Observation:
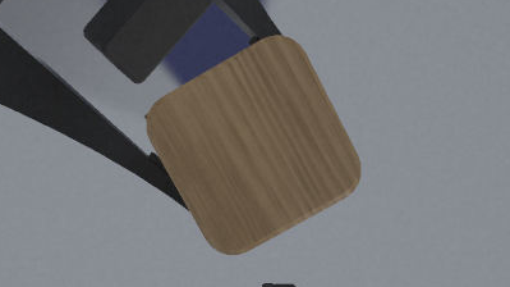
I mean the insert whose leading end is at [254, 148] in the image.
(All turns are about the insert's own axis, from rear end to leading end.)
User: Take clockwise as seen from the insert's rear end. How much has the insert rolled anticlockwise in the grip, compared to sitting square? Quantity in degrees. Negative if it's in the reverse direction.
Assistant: 19
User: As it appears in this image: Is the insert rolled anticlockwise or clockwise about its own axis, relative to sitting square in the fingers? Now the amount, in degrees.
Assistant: Clockwise, 19 deg
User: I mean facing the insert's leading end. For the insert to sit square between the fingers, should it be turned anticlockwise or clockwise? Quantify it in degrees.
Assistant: Anticlockwise, 19 deg
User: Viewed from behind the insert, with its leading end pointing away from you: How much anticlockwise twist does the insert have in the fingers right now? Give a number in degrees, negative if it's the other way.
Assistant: 19
